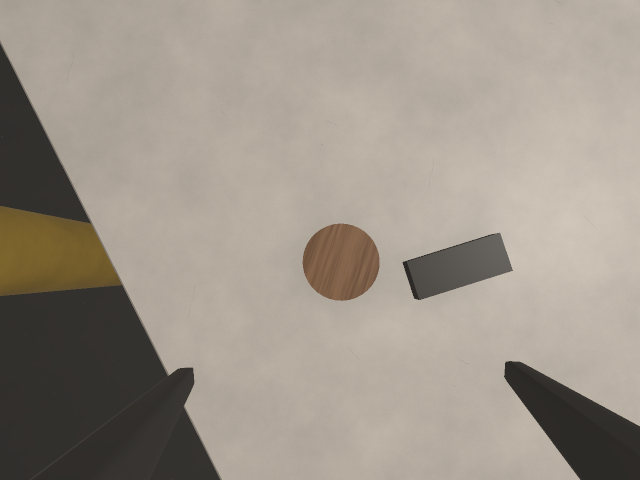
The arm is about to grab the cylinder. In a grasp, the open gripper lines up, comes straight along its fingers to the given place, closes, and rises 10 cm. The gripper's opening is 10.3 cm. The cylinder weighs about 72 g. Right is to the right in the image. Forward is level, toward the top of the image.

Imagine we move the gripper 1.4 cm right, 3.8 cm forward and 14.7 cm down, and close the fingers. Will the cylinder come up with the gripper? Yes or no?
Yes
